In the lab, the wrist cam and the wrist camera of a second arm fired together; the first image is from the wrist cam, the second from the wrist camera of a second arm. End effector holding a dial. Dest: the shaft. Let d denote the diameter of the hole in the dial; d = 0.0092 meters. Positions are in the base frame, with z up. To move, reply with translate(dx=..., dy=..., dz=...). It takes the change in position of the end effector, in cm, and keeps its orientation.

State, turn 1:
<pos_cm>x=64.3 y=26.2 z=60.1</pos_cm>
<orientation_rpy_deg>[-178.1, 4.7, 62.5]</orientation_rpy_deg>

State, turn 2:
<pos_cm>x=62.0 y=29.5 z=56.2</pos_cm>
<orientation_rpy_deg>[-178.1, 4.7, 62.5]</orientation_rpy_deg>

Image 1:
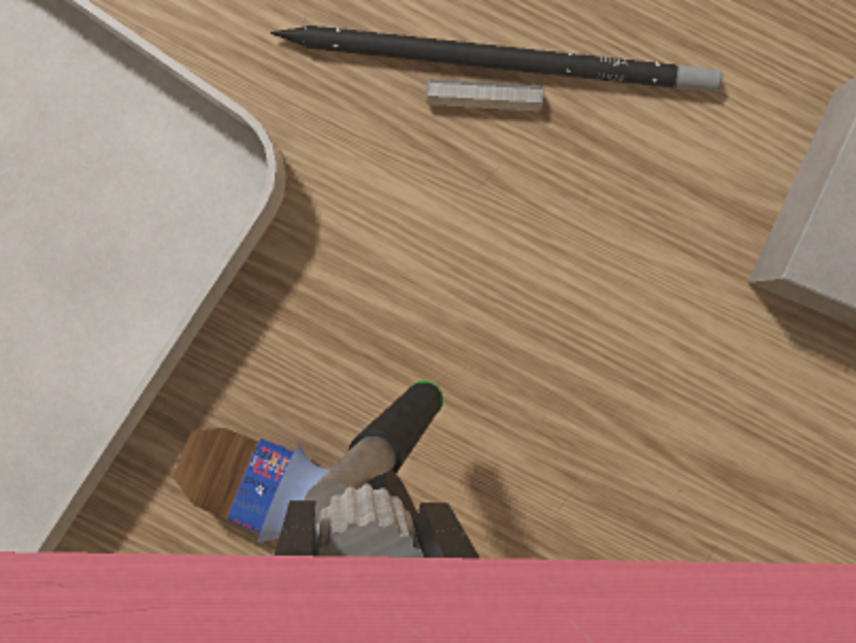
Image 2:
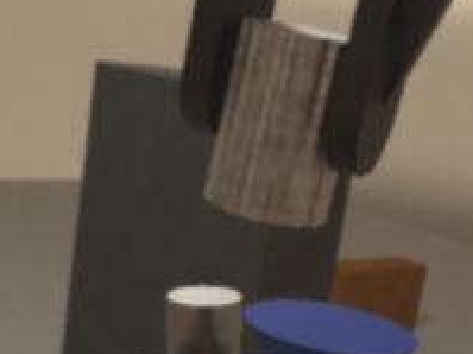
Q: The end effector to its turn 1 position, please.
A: translate(dx=2.3, dy=-3.3, dz=3.9)
